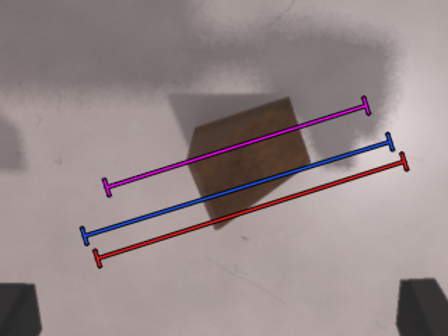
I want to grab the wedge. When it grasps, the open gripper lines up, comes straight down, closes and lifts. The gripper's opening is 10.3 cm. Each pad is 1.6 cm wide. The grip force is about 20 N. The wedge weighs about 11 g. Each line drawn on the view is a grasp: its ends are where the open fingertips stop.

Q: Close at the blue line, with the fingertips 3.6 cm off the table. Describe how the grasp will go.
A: The fingers miss it, and close on air.
